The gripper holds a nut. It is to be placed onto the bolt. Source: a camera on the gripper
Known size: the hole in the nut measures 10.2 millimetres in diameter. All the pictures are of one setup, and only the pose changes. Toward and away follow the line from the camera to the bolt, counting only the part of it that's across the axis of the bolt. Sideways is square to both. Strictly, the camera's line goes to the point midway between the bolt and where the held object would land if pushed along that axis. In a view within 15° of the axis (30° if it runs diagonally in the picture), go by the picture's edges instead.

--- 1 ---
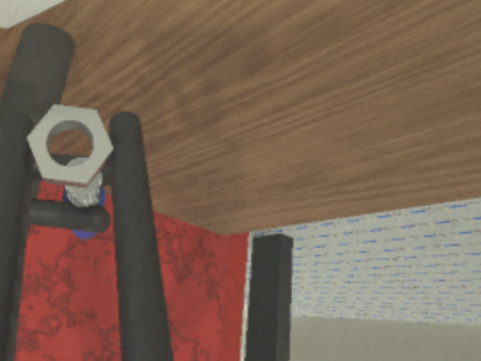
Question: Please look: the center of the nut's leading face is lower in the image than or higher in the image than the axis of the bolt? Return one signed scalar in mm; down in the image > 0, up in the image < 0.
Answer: -3.5

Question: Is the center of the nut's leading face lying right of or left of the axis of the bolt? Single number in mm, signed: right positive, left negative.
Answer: -2.4

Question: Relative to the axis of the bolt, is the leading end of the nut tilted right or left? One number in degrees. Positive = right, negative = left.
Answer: -0.1
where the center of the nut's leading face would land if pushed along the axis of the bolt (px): (72, 162)

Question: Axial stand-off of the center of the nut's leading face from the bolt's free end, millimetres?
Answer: Unclear from nearly end-on: roughly 4 to 18 mm. A look from the side would help.

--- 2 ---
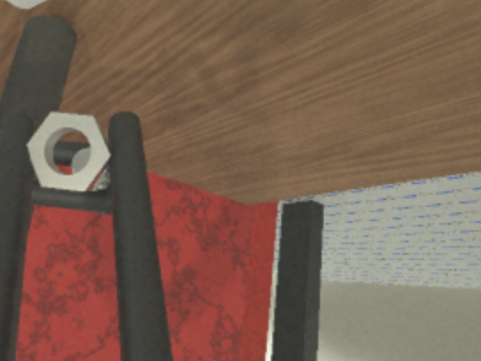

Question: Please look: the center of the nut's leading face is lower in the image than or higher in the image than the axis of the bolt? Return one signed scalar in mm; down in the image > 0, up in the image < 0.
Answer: 0.5

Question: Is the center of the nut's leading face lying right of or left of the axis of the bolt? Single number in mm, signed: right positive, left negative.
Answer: -2.1

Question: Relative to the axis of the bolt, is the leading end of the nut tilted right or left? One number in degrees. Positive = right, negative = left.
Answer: 5.0
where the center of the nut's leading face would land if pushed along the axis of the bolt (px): (81, 167)

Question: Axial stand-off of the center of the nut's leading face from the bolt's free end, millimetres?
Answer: Unclear from nearly end-on: roughly 14 to 28 mm. A look from the side would help.

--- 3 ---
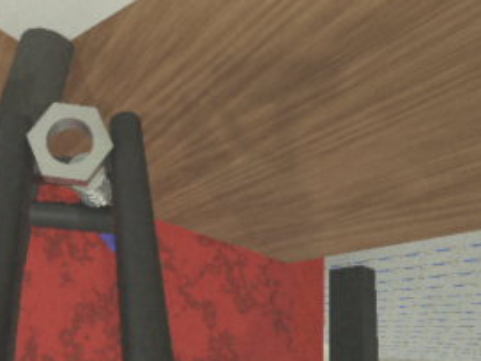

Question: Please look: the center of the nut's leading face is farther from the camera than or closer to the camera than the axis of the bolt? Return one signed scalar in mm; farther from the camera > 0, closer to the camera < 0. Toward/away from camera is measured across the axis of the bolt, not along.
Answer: 1.8

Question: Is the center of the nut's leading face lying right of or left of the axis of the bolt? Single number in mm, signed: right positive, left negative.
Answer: -0.7

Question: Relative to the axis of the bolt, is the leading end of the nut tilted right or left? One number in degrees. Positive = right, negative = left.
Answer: -4.9
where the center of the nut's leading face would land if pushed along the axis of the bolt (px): (80, 166)
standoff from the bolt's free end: 14.3 mm

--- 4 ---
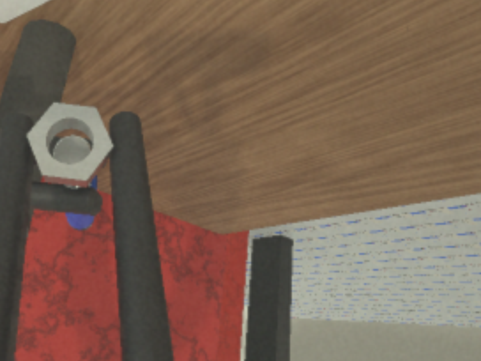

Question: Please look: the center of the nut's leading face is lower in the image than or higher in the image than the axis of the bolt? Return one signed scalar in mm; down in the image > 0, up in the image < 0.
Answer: 1.5

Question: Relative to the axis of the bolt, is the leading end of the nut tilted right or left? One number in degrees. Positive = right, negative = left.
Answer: 0.0
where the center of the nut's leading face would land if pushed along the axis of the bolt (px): (72, 160)

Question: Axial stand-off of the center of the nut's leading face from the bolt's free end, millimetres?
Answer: Unclear from nearly end-on: roughly 3 to 16 mm. A look from the side would help.

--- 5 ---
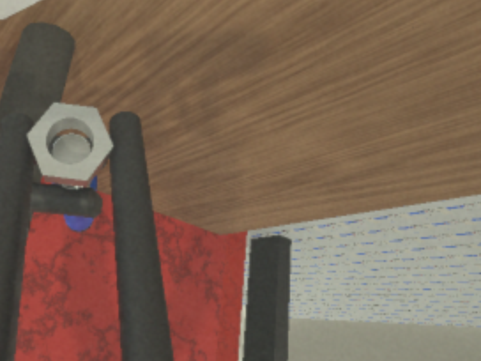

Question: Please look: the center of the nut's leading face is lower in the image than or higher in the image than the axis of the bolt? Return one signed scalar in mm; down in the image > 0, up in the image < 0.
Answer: 0.1

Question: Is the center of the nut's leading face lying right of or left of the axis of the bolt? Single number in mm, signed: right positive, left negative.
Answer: 0.0

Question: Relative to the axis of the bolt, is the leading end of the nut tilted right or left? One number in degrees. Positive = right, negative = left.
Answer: -0.3
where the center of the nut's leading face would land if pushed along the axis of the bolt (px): (71, 153)

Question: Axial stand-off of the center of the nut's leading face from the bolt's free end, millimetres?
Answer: Unclear from nearly end-on: roughly 0 to 9 mm. A look from the side would help.

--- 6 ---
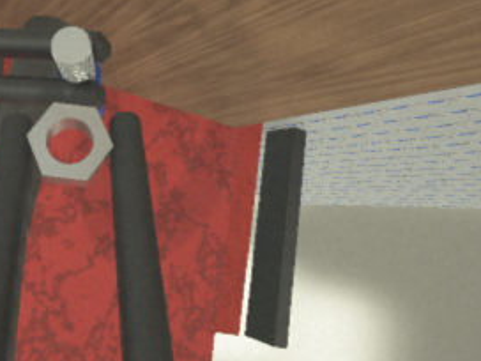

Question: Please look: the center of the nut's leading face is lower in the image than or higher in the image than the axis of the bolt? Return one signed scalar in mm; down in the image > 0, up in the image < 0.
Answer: 24.8

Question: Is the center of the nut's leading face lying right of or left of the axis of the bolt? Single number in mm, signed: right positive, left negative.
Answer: 0.3

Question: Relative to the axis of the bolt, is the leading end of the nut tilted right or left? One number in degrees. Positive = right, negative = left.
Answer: -2.1
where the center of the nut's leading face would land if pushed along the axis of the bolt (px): (71, 150)

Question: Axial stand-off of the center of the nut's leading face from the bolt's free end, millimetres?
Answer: Unclear from nearly end-on: roughly 0 to 7 mm. A look from the side would help.

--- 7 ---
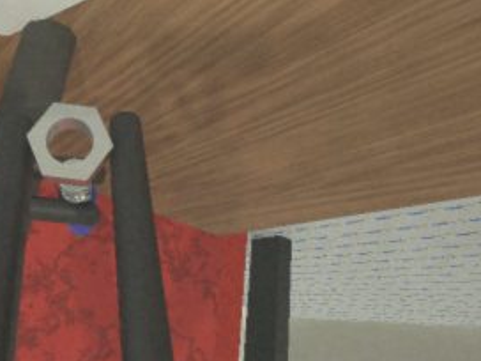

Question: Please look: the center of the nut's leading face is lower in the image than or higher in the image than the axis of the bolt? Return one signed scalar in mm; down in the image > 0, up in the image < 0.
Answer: 0.0

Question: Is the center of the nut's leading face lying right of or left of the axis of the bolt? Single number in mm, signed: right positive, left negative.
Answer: 0.0

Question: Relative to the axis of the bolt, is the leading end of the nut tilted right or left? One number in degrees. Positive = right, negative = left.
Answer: 0.0
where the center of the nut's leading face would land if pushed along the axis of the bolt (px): (74, 174)

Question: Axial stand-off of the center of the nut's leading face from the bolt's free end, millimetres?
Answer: Unclear from nearly end-on: roughly 21 to 36 mm. A look from the side would help.

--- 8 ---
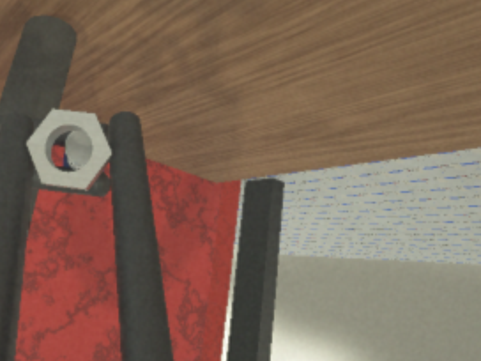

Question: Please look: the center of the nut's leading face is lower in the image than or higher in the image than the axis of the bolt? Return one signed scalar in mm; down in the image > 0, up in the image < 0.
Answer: 2.9

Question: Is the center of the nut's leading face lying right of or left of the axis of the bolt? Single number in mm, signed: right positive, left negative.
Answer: -2.5

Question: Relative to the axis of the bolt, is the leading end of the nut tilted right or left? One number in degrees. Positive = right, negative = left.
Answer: 5.0
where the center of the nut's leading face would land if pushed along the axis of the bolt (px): (74, 157)

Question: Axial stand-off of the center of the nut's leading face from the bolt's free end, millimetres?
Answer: Unclear from nearly end-on: roughly 3 to 17 mm. A look from the side would help.
